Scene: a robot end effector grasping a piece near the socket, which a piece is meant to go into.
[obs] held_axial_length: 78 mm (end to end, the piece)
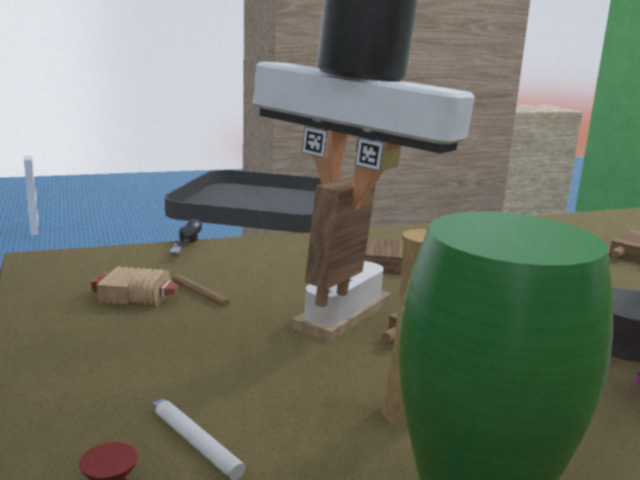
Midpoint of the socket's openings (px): (337, 285)
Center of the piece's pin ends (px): (331, 299)
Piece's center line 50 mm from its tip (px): (341, 226)
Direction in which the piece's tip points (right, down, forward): [-0.12, 0.95, 0.30]
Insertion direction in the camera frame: [-0.04, 0.95, 0.31]
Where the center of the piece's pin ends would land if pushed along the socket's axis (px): (331, 301)
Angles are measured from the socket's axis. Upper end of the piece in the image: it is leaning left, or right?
right
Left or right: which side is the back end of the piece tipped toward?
Right
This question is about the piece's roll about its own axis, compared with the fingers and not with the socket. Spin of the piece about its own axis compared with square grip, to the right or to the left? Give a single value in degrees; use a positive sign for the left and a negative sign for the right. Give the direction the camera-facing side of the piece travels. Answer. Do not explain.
0
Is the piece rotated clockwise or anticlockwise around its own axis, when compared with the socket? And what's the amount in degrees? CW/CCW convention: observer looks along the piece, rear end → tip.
Anticlockwise, 1°
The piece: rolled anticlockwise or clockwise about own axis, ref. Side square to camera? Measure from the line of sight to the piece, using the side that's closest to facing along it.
Clockwise
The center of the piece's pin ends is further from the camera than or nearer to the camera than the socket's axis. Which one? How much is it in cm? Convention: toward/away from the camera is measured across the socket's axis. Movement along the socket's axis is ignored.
Nearer, 2.81 cm
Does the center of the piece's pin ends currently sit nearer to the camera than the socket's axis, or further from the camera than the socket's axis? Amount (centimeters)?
Nearer, 2.81 cm
